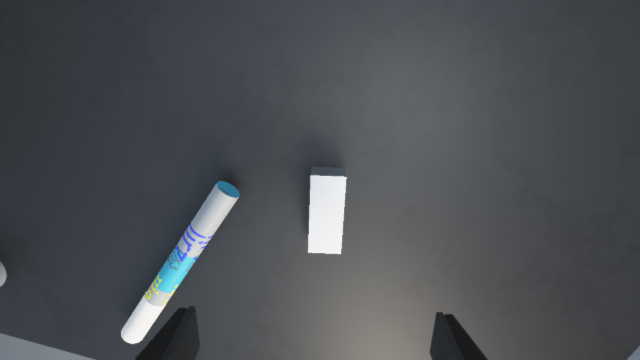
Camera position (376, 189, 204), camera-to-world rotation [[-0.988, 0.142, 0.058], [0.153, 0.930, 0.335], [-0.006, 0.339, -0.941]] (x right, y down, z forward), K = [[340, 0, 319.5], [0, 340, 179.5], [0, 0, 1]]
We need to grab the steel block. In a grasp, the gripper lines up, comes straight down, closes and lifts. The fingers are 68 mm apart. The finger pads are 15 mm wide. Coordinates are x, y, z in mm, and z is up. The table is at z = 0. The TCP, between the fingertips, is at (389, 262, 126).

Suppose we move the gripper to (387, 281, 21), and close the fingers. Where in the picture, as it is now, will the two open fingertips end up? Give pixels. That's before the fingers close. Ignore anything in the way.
(270, 219) and (384, 221)

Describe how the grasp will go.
The fingers miss it, and close on air.
